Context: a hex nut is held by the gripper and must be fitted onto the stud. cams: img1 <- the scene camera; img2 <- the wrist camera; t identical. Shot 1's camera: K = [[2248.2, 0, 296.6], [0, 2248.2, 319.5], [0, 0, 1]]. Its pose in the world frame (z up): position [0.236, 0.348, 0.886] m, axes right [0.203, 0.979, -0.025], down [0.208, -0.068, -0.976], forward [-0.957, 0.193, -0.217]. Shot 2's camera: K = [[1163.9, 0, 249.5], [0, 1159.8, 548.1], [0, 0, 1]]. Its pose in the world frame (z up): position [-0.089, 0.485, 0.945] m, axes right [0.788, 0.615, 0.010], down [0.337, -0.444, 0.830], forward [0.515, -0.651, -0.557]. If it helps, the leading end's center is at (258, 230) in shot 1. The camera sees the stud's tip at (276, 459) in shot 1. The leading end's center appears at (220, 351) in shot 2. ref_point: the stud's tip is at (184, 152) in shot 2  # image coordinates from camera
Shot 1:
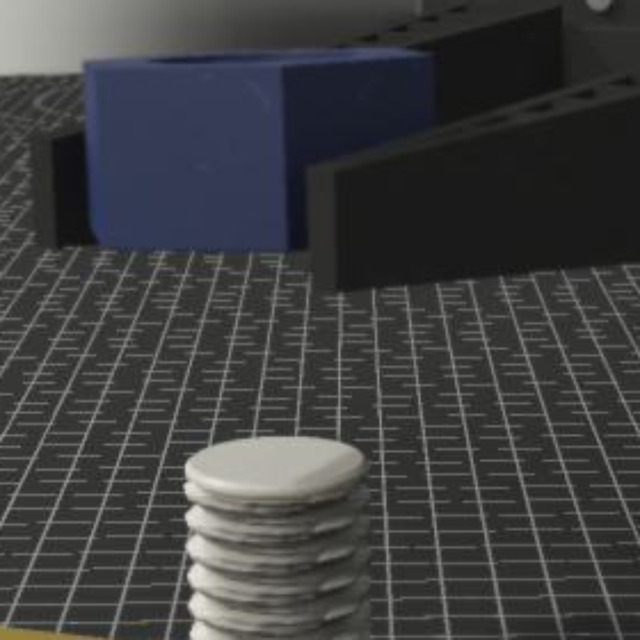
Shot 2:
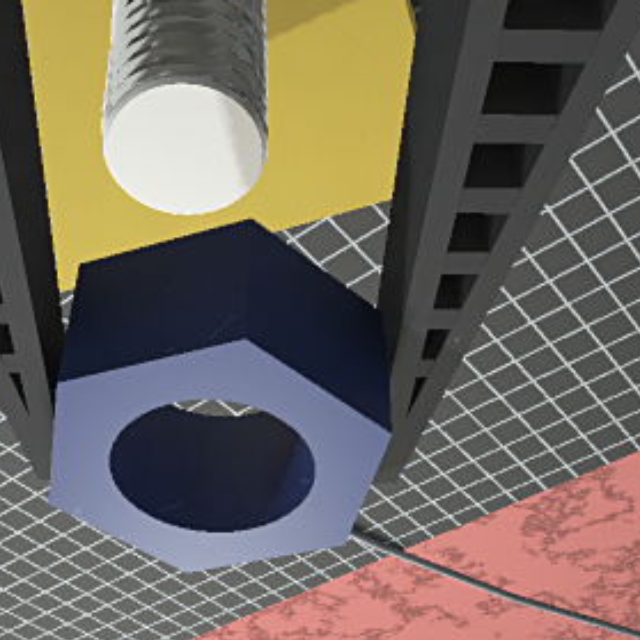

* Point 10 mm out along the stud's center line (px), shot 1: (274, 382)
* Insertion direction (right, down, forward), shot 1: [0.03, 0.98, 0.22]
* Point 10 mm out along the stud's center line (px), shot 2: (183, 199)
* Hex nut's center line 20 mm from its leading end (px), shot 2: (212, 468)
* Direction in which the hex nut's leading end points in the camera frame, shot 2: [0.03, -0.81, 0.59]
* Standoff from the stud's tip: 31 mm
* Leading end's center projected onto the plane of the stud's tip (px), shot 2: (221, 196)
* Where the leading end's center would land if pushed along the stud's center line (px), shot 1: (266, 480)
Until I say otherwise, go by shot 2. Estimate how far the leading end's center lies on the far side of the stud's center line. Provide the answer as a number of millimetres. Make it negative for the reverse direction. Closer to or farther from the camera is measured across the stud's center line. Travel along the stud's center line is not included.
7
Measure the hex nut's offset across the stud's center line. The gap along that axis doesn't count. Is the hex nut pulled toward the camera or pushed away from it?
pushed
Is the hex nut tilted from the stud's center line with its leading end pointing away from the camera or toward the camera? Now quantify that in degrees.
Away, 2 degrees
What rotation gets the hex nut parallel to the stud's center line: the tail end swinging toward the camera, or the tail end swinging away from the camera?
Away
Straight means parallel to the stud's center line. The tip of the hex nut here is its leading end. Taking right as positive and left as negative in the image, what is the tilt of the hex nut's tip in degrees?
3°
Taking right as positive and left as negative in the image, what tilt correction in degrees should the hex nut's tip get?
-3°
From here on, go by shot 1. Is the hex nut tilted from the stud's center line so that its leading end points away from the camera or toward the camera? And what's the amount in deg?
Toward, 3 degrees
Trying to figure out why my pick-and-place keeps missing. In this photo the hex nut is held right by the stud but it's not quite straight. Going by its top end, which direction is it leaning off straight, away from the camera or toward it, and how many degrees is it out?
Away from the camera, 3°
